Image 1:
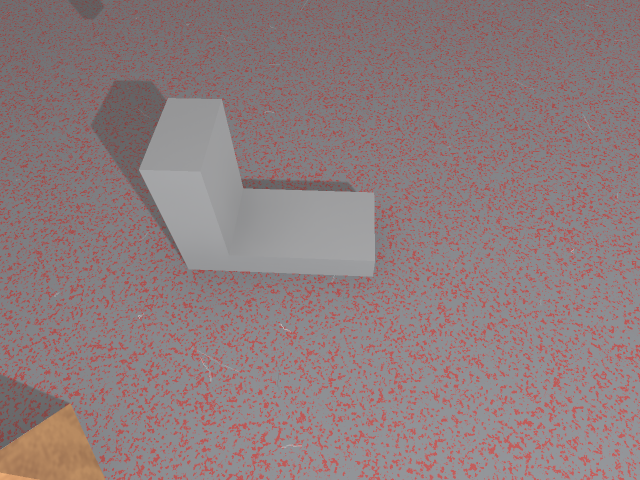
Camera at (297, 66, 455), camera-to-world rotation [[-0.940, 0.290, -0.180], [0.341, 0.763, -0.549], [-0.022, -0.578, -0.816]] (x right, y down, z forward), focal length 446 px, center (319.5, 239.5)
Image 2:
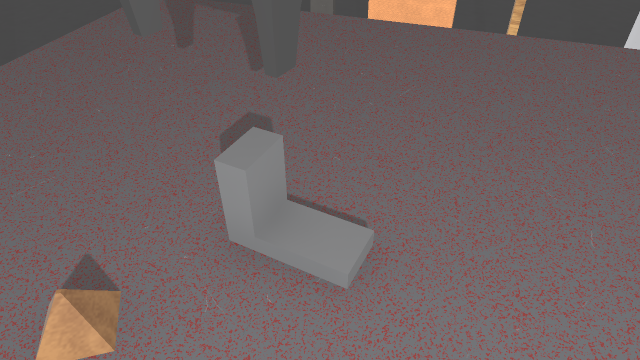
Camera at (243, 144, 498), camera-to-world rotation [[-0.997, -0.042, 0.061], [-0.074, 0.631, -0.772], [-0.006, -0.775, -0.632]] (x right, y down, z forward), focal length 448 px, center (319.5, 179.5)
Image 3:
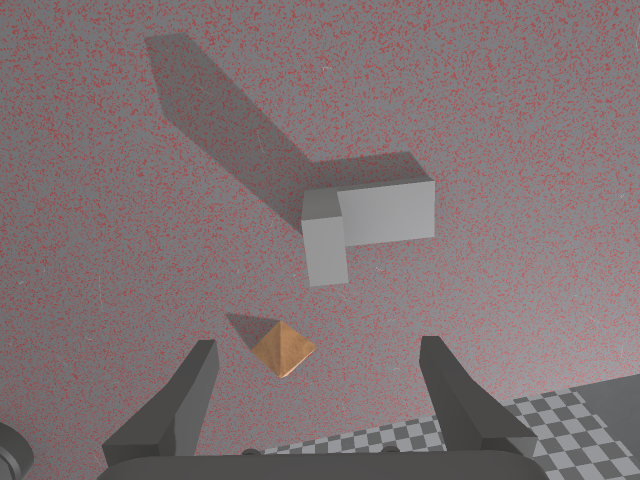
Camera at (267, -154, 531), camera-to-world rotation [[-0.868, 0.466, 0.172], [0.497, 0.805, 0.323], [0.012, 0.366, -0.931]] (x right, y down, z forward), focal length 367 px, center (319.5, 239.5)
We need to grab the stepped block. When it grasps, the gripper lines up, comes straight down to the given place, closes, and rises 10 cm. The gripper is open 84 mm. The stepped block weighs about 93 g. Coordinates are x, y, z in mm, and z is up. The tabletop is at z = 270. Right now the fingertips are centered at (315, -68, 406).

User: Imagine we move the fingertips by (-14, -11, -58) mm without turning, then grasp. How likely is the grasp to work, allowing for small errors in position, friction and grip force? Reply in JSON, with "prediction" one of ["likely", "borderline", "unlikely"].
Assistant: {"prediction": "unlikely"}

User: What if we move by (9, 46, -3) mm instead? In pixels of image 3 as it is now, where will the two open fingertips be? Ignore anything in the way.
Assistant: (260, 426) and (440, 423)
